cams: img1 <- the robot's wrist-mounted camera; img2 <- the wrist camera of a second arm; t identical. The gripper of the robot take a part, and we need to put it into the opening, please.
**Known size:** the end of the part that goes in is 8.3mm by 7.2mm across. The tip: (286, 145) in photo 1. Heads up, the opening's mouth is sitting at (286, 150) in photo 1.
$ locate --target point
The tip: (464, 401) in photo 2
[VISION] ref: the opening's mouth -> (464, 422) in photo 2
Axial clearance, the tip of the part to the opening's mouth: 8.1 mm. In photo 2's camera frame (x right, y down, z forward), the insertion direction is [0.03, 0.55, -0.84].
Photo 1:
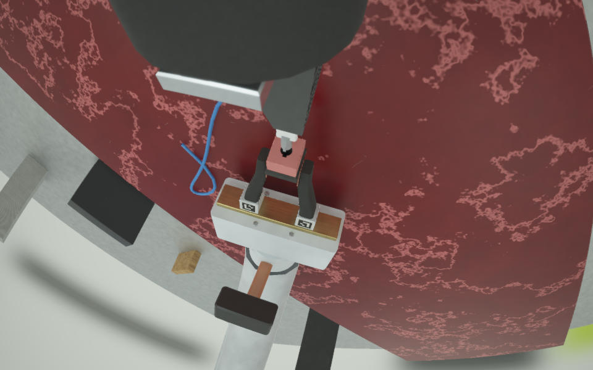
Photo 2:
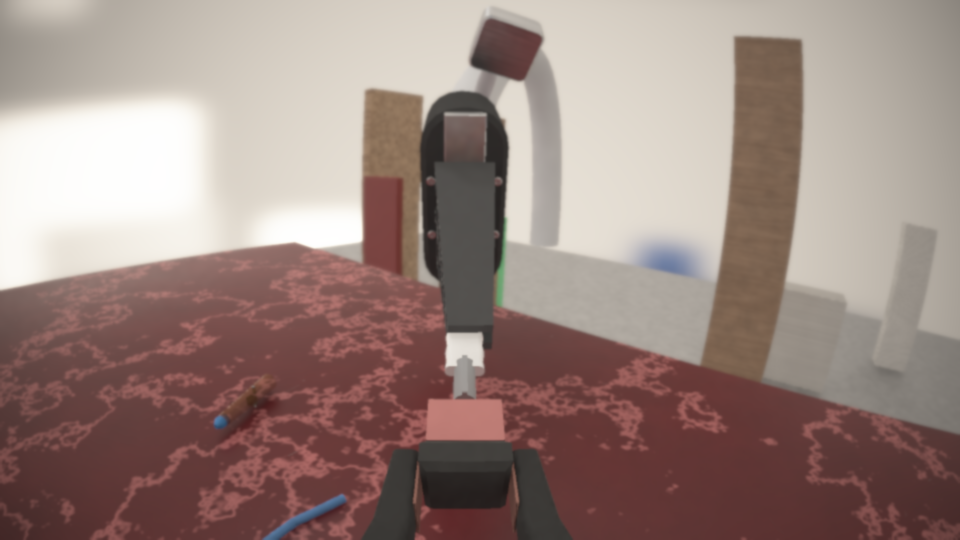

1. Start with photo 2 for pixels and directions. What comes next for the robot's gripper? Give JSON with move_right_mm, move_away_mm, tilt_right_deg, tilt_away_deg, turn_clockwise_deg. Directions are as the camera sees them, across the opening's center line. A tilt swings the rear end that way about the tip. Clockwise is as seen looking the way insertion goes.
{"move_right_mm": 0.0, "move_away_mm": 0.2, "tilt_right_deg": 0, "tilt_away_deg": 0, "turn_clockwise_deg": 0}
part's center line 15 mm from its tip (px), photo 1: (286, 134)
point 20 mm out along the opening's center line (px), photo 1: (286, 136)
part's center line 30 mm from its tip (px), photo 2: (464, 338)
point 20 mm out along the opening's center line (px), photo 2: (464, 375)
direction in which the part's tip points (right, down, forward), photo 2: [0.03, 0.55, -0.84]
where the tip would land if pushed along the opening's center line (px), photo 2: (464, 422)
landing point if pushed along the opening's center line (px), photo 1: (286, 150)
